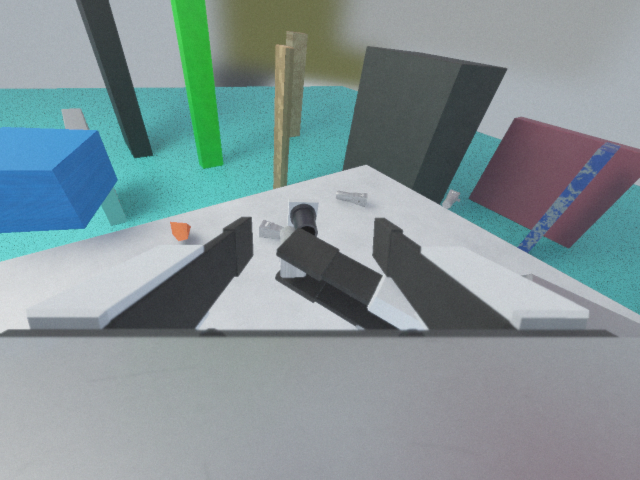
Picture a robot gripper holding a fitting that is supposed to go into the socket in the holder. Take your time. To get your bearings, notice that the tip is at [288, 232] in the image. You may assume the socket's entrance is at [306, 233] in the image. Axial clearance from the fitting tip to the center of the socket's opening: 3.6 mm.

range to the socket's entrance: 21.9 cm
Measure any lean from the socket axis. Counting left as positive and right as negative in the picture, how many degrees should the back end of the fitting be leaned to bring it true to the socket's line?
2°
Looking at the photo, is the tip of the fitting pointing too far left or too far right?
It's pointing too far left.
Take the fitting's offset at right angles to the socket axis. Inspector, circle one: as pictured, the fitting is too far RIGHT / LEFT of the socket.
Left
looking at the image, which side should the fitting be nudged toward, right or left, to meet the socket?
right
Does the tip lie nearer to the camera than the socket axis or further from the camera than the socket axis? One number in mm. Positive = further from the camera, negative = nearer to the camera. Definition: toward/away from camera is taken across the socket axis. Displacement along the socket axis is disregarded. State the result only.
-7
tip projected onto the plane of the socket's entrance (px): [288, 229]
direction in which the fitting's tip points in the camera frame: [-0.17, -0.46, 0.87]
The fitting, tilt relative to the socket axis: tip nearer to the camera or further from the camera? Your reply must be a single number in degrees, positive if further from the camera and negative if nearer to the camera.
11
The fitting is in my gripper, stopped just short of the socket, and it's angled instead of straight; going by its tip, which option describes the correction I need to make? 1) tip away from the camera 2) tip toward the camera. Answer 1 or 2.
2
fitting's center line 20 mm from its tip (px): [290, 244]
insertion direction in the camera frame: [-0.15, -0.63, 0.76]
